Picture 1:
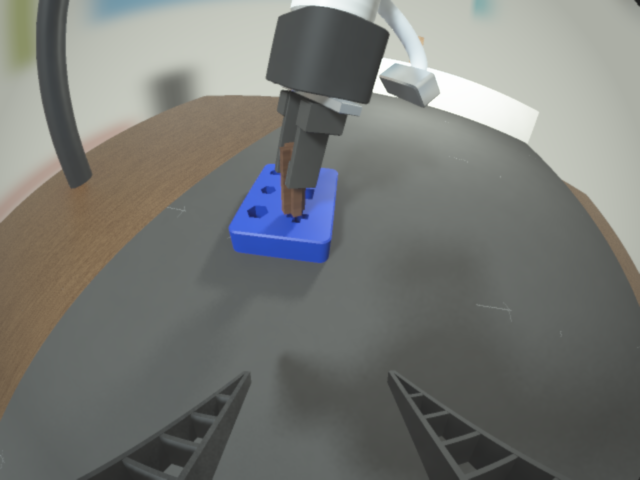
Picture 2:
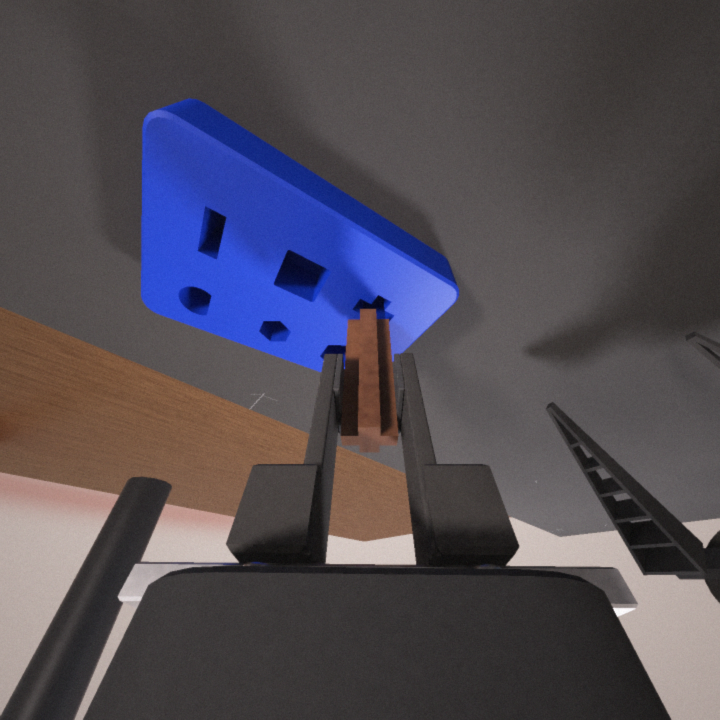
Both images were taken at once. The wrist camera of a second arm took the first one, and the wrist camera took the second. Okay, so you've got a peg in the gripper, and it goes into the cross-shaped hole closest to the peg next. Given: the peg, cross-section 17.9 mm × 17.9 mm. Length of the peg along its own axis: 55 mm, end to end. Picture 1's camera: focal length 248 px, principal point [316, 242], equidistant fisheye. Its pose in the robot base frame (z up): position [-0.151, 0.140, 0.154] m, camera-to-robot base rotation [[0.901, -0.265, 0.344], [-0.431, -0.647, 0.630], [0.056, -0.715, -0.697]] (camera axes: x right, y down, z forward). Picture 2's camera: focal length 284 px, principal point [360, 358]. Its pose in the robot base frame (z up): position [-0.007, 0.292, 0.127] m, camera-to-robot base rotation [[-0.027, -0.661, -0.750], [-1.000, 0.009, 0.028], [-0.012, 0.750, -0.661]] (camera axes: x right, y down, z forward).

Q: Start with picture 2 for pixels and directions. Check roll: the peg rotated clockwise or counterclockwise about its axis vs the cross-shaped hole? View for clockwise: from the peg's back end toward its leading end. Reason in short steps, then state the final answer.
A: Across its leading end, its midline runs from [348, 325] to [388, 324]
Matched to the cross-shaped hole, that would run from [350, 316] to [384, 332]
So it's rolled about 32° counterclockwise
So: counterclockwise
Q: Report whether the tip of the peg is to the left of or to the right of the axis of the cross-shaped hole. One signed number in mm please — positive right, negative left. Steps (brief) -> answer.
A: Leading end at [368, 324], cross-shaped hole at [373, 312]
Gap along the axis ≈ 5.1 mm
Pushed straight in, it lands at [368, 317]
Its miss has a component of 5.5 px left
Scale that way ≈ 2.2 px/mm
Offset = 5.5 / 2.2 = 2.5 mm
So: -2.5
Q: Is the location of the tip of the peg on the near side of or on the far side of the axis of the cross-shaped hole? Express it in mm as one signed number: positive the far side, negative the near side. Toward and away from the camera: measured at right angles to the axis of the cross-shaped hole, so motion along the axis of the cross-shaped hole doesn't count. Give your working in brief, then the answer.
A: Picture 2: leading end at [368, 324], cross-shaped hole at [373, 312]
Picture 1: leading end at [293, 209], cross-shaped hole at [297, 215]
Let g be the gap along the axis, d the offset away from picture 2's camera, and s the offset to the right in picture 2
s ≈ -2.5 mm
In picture 2 it looks 5.3 mm out along the axis: 0.63 g + 0.77 d + 0.01 s = 5.3
In picture 1 it looks 4.7 mm out along the axis: 0.79 g - 0.25 d - 0.57 s = 4.7
Solving: g = 5.0 mm, d = 2.8 mm
So: 2.8
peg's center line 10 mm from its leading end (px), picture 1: [293, 199]
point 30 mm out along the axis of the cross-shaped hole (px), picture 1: [297, 184]
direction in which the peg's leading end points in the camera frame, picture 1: [-0.06, 0.72, 0.70]
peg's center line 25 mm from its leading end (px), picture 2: [368, 368]
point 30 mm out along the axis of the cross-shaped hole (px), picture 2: [375, 363]
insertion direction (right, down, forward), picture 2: [0.01, -0.75, 0.66]
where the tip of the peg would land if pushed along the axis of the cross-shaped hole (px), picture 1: [293, 214]
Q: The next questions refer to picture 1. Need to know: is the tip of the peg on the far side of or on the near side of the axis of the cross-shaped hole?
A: far side
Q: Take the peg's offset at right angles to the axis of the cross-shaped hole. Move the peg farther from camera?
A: No
